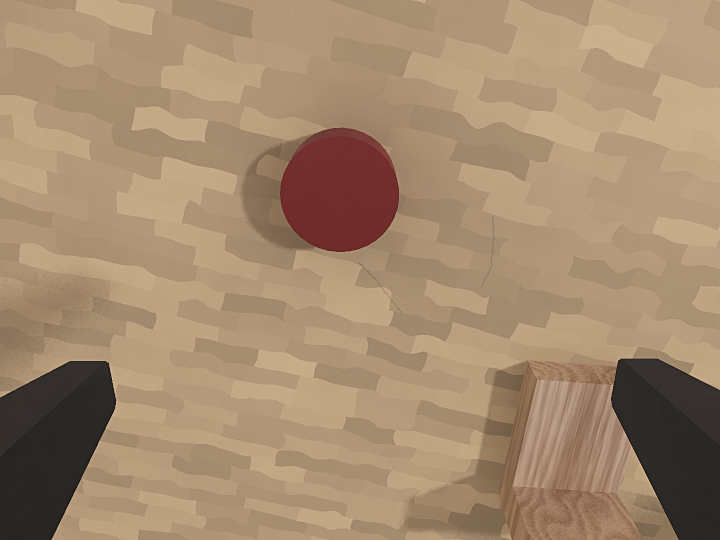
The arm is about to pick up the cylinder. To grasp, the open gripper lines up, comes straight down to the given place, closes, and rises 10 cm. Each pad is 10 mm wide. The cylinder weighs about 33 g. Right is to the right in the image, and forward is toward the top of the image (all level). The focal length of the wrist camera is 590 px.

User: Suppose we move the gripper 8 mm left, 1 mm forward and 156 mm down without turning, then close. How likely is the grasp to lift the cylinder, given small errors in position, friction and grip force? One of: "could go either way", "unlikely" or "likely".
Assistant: likely
